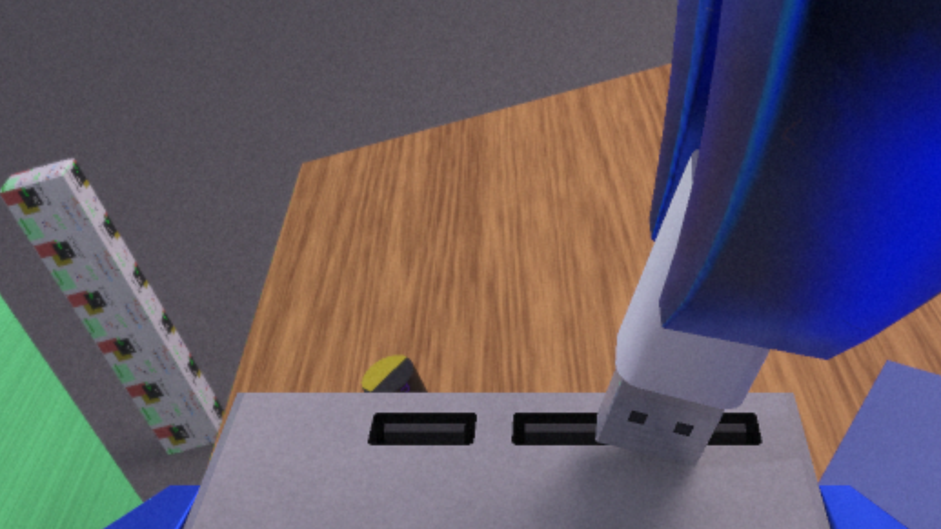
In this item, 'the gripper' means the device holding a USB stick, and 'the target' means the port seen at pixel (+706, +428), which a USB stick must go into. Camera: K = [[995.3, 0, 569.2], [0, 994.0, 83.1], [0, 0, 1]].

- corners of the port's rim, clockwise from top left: (652, 412), (756, 412), (763, 445), (655, 445)
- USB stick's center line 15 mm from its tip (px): (686, 351)
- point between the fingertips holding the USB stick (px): (730, 289)
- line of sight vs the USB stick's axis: 42.4 degrees
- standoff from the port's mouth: 1.7 mm
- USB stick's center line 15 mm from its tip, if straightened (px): (650, 340)
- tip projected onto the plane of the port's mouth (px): (645, 450)
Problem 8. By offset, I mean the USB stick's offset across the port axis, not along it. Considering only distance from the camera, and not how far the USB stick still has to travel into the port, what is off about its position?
It is too close to the camera
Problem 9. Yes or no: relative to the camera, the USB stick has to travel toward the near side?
No
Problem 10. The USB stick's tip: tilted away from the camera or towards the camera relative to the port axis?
away
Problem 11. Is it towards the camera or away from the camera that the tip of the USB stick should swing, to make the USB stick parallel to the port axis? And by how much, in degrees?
towards, 2.0 degrees
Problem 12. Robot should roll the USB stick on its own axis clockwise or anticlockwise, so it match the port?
anticlockwise
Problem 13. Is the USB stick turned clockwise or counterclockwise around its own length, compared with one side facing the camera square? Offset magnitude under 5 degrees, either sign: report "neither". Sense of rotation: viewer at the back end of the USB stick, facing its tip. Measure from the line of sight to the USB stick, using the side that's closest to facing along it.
counterclockwise
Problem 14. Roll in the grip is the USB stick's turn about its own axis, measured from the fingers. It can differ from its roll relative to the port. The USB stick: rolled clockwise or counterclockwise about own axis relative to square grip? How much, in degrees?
clockwise, 4.1 degrees
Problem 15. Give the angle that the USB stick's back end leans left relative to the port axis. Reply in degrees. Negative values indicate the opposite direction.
-15.3
